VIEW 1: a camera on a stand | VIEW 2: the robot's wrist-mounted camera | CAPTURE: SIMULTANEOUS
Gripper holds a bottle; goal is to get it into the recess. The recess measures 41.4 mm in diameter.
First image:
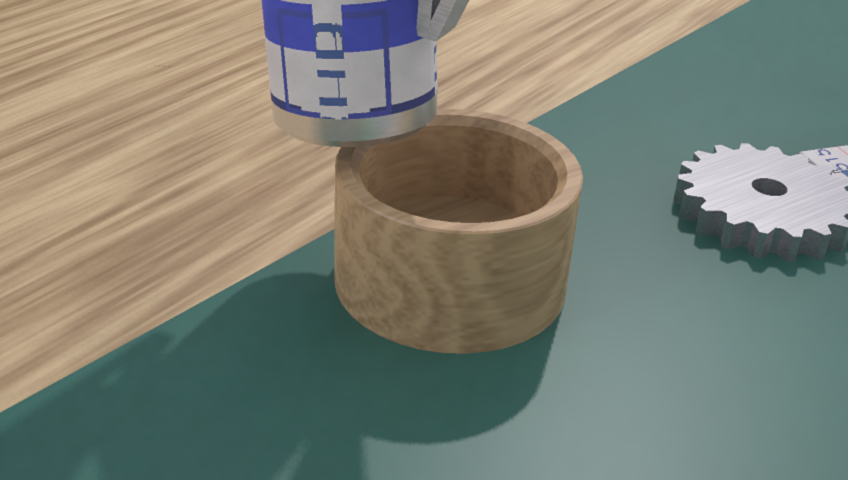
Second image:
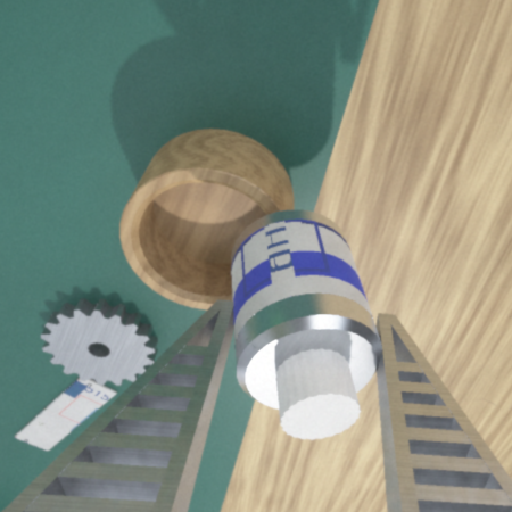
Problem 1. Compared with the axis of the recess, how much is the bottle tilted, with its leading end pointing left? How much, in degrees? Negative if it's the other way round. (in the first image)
-5
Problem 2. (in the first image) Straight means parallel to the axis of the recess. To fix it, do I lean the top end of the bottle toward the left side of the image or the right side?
Right side
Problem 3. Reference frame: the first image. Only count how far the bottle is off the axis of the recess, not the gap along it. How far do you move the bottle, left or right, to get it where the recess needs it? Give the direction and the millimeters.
22 mm right
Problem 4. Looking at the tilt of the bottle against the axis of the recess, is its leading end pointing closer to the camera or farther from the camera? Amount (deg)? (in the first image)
closer, 7°
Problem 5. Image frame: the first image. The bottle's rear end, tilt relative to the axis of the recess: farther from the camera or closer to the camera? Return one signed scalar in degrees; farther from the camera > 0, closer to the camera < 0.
+7
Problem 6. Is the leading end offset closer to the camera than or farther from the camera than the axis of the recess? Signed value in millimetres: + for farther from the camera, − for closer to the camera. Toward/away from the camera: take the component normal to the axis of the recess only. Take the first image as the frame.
+11
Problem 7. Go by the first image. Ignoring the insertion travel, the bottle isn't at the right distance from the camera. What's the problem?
It's too far from the camera.
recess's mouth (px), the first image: (459,164)
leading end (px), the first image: (356,120)
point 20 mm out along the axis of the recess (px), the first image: (465,76)
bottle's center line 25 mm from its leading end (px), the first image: (349,4)
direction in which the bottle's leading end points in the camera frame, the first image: [0.03, 0.90, 0.44]
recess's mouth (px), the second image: (208,247)
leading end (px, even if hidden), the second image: (290,254)
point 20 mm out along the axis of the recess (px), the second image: (197,288)
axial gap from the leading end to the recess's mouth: 3 mm
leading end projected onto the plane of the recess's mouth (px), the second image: (290,248)
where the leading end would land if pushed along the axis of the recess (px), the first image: (356,134)
